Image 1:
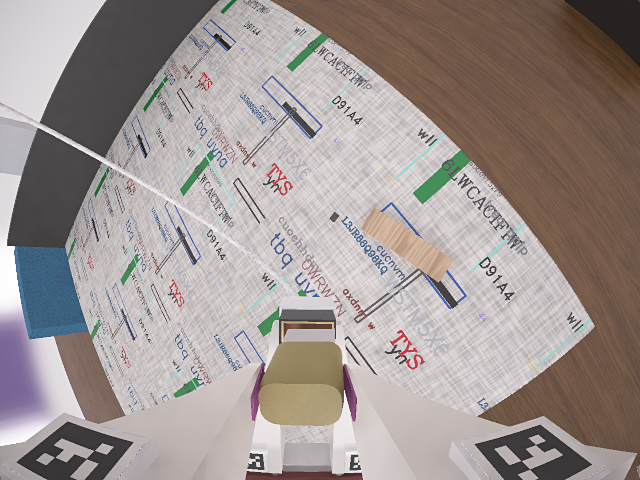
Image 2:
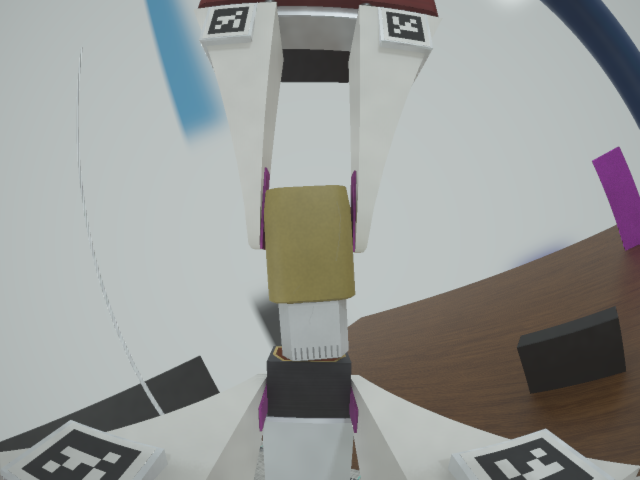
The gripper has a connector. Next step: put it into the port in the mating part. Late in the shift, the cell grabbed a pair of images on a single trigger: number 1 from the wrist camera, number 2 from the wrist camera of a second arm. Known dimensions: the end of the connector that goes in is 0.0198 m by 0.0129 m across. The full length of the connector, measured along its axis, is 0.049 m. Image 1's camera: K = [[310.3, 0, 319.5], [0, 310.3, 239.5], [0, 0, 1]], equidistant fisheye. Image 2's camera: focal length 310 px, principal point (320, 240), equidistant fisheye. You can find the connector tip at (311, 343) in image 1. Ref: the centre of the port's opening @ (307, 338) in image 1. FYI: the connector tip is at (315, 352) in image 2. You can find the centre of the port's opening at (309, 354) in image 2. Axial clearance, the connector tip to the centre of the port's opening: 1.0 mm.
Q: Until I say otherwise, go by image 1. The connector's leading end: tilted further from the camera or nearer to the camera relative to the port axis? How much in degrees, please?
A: Nearer, 3°

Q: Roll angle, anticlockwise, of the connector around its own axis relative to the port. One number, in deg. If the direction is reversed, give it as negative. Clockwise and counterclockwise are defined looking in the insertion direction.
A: 3

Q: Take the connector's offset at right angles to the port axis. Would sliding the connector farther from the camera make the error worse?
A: Yes

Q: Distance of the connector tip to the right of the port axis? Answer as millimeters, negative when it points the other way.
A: 1.9

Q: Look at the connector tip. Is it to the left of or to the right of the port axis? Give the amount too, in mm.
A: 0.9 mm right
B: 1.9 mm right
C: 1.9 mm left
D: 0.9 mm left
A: B

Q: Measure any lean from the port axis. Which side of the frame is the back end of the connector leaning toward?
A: Left

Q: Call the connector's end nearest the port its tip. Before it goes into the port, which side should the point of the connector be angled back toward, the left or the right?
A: It should be angled back toward the left.

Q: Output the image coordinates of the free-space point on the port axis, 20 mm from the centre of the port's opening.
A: (307, 355)

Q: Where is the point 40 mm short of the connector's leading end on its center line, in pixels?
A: (302, 390)

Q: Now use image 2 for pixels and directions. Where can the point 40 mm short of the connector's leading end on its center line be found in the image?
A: (307, 220)

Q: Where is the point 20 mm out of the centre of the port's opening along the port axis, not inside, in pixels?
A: (310, 290)

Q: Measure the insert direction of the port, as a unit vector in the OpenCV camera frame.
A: [-0.02, 1.00, -0.08]

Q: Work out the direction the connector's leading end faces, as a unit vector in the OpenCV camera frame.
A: [0.06, 1.00, -0.03]

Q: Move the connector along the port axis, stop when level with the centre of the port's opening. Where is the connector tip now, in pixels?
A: (315, 355)

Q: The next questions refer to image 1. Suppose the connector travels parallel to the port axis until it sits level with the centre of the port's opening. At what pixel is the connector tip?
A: (311, 342)

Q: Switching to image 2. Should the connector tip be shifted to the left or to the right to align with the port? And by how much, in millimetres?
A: Left, 1.9 mm

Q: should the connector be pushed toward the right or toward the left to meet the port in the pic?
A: toward the left

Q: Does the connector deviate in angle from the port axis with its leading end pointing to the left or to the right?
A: Right
